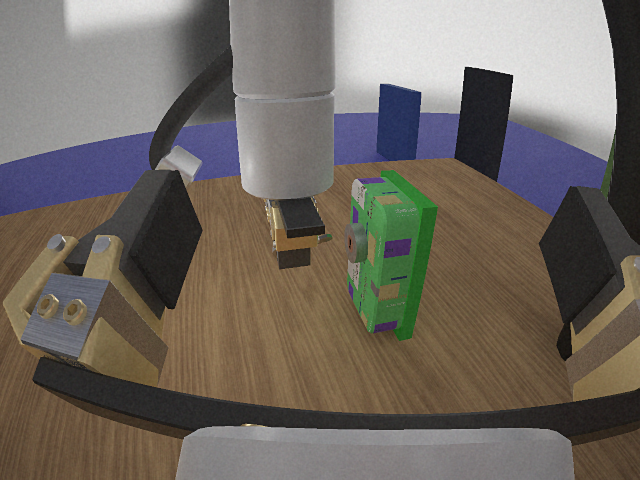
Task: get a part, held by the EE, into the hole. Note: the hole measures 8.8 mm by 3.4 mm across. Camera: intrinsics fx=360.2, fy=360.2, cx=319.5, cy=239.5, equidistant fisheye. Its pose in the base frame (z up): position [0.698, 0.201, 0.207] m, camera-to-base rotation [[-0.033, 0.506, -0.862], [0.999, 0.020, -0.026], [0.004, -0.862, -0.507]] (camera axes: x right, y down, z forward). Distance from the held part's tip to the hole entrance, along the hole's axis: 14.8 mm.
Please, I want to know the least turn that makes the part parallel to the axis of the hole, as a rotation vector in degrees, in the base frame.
[-19, -5, 9]
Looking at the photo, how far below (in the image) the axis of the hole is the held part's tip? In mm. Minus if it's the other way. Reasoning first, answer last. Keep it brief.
Tip at (331, 236), hole at (350, 243)
Gap along the axis ≈ 14.8 mm
Pushed straight in, it lands at (350, 234)
Its miss has a component of 9.3 px toward the top of the picture
Scale that way ≈ 1.31 px/mm
Offset = 9.3 / 1.31 = 7.1 mm
Answer: -7.1
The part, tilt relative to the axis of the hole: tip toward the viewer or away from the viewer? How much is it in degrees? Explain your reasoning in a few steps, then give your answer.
If it were straight, the part would be seen about 76° from end-on
It's seen about 94° from end-on
Its rear end leans 94 - 76 = 18° away from the viewer, so its tip points toward the viewer
Answer: 18 degrees toward
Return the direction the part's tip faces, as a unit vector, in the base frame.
[-0.10, 0.94, 0.34]
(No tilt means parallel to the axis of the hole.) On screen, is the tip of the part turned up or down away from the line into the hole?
up
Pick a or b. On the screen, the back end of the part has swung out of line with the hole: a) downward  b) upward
a
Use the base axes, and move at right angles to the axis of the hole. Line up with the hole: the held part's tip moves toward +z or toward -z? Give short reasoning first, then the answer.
Move toward the bottom of the picture ≈ 7.1 mm, along [0.51, 0.14, -0.85]
Move away from the viewer ≈ 5.0 mm, along [-0.82, -0.23, -0.52]
z: 7.1 × -0.85 + 5.0 × -0.52 = -8.6 mm
Answer: -z
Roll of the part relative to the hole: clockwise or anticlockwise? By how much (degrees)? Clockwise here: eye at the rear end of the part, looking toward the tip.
Hard to tell from this view: somewhere between 62 degrees clockwise and 19 degrees clockwise. I'd look again from closer, or from another side.
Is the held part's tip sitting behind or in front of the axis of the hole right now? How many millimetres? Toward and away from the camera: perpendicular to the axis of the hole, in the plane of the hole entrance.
Hard to tell from this view: somewhere between 9.0 mm in front and 3.0 mm behind. I'd look again from closer, or from another side.
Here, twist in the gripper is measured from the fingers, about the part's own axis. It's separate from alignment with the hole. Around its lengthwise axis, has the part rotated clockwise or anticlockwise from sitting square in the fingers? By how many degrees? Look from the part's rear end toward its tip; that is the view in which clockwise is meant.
Unclear from this view: somewhere between 66 degrees clockwise and 22 degrees clockwise. A closer look or another angle would help.
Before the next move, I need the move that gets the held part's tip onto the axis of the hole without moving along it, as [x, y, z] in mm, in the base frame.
[-0.5, -0.1, -8.6]
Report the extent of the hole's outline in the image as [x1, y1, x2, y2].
[349, 237, 351, 249]
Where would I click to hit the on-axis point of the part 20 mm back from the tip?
(306, 245)
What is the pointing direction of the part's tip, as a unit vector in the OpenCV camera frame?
[0.94, -0.32, -0.11]
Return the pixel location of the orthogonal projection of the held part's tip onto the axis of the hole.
(331, 245)
